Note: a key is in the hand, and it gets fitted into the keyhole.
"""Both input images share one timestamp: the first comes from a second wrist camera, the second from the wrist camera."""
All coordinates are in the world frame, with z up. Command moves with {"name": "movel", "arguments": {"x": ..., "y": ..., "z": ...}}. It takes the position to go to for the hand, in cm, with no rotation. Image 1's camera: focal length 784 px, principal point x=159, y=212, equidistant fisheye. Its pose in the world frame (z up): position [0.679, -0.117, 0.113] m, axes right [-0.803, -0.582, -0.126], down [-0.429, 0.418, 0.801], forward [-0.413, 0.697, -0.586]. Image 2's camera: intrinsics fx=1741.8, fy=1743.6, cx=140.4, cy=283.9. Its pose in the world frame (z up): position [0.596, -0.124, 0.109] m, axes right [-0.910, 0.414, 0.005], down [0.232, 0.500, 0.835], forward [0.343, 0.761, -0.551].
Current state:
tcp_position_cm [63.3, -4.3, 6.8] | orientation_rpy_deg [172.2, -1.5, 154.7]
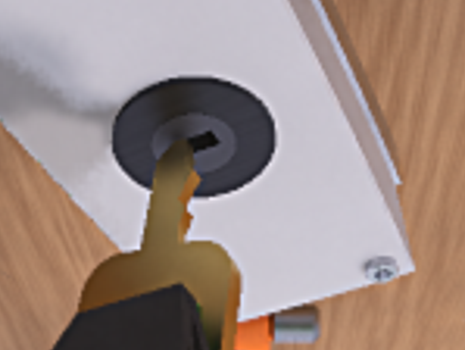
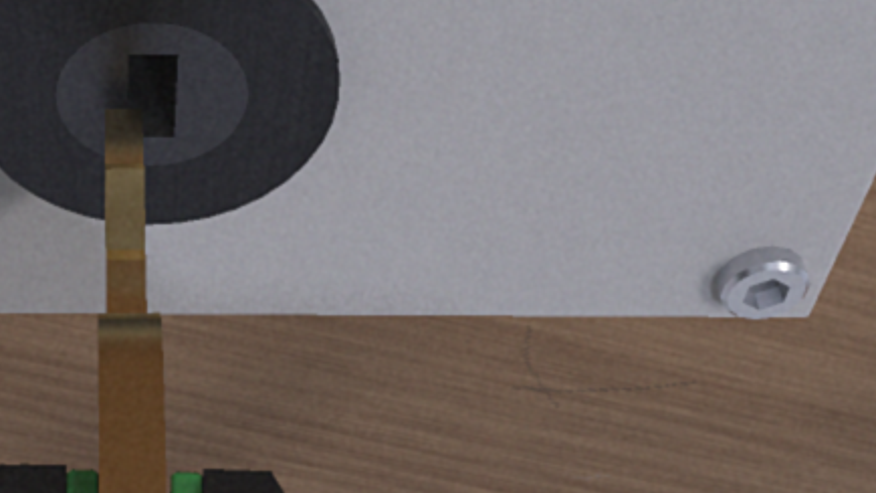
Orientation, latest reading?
[172.2, -1.5, 154.7]
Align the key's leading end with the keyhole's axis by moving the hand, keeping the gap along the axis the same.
{"name": "movel", "arguments": {"x": 63.1, "y": -4.3, "z": 6.8}}
